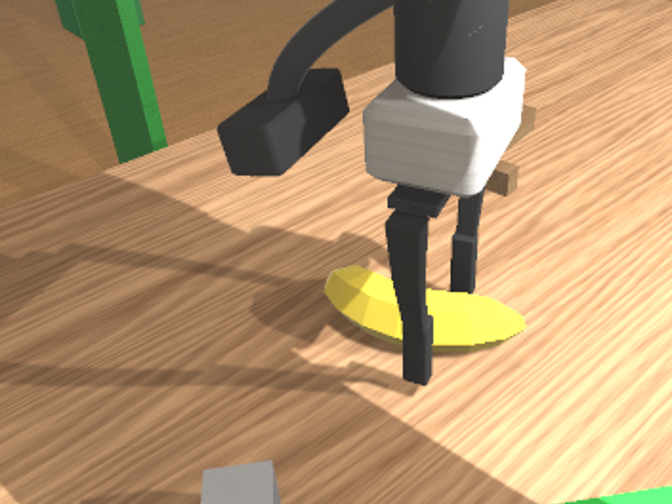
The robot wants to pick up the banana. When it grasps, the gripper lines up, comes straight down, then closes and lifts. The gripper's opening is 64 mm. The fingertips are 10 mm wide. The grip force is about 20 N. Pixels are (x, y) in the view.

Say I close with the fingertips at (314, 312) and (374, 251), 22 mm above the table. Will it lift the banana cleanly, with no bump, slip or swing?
No.
